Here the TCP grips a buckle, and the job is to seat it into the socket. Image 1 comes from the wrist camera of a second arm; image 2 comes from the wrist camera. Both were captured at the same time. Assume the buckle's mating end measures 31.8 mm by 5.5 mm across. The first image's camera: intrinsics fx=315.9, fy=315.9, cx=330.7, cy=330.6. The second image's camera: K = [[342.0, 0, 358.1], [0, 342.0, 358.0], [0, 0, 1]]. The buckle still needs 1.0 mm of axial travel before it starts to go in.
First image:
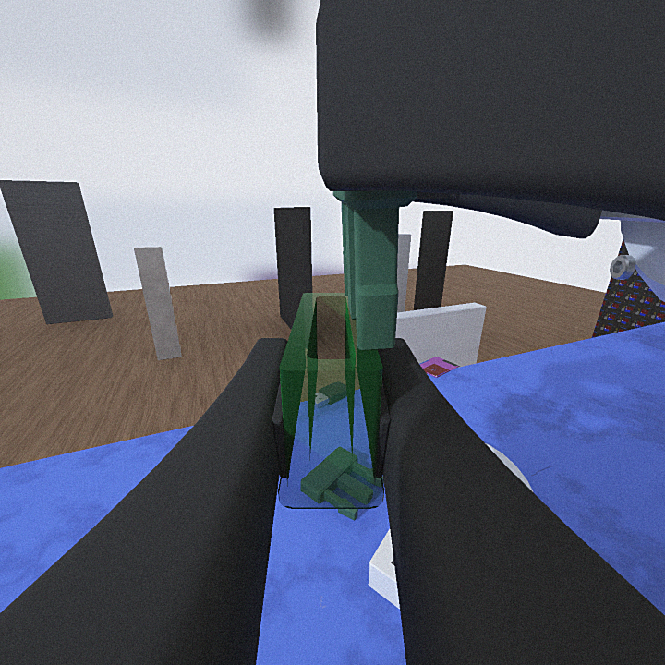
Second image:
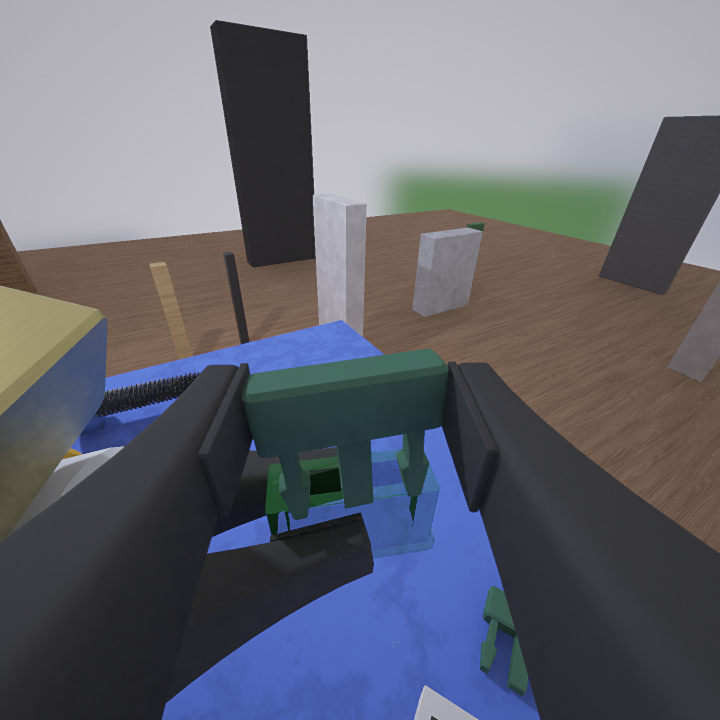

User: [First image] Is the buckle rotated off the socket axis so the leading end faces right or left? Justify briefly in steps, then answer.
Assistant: Leading end at (364, 313)
10 mm back along its center line: (363, 260)
If it were straight, that would be at (366, 259)
The difference has a component of 3.0 px left
At about 5.71 px/mm, that's 3.0 / 5.71 = 0.5 mm
Its back end leans asin(0.5 / 10) = 3° that way, so its leading end points right
So: right
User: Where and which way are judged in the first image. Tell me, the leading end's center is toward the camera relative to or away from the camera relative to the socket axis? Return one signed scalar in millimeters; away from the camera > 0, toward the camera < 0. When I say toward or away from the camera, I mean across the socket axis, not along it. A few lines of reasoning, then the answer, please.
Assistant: The first image: leading end at (364, 313), socket at (331, 319)
The second image: leading end at (357, 496), socket at (351, 477)
Let g be the gap along the axis, d the offset away from the first image's camera, and s the offset to the right in the first image
s ≈ 6.2 mm
In the first image it looks 1.1 mm out along the axis: 0.94 g + 0.33 d - 0.02 s = 1.1
In the second image it looks 1.2 mm across the axis (right is positive): 1.0 d + 0.08 s = 1.2
Solving: g = 1.1 mm, d = 0.7 mm
So: 0.7
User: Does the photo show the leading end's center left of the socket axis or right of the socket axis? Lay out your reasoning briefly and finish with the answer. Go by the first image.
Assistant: Leading end at (364, 313), socket at (331, 319)
Gap along the axis ≈ 1.0 mm
Pushed straight in, it lands at (364, 318)
Its miss has a component of 33.1 px right
Scale that way ≈ 5.3 px/mm
Offset = 33.1 / 5.3 = 6.2 mm
So: right
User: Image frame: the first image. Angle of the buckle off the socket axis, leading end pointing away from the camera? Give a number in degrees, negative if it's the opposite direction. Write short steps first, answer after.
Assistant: If it were straight, the buckle would be seen about 72° from end-on
It's seen about 68° from end-on
Its back end leans 72 - 68 = 4° toward the camera, so its leading end points away from the camera
So: 4
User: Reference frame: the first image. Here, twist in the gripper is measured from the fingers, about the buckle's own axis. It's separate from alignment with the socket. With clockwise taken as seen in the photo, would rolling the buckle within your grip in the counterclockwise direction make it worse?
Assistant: Yes
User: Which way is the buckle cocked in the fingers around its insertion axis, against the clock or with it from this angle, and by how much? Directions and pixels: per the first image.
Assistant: Against the clock, 9°
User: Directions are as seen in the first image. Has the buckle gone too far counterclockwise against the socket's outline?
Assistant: Yes
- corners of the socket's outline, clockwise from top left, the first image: (316, 296), (346, 296), (356, 359), (305, 359)
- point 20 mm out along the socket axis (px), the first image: (331, 205)
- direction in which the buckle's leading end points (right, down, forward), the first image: [0.06, 0.91, 0.41]
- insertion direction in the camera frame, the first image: [0.00, 0.93, 0.37]
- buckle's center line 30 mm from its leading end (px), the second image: (348, 387)
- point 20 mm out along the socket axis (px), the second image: (351, 414)
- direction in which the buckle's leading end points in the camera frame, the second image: [0.05, 0.86, 0.50]
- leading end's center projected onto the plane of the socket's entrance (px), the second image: (357, 499)
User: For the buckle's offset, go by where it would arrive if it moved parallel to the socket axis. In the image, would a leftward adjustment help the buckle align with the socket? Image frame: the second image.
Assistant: Yes
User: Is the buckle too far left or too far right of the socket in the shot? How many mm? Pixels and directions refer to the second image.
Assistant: Right, 1.3 mm
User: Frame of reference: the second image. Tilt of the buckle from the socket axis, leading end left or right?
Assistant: right
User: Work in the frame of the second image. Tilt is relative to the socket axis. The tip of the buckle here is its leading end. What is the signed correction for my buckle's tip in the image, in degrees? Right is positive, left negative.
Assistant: -3°
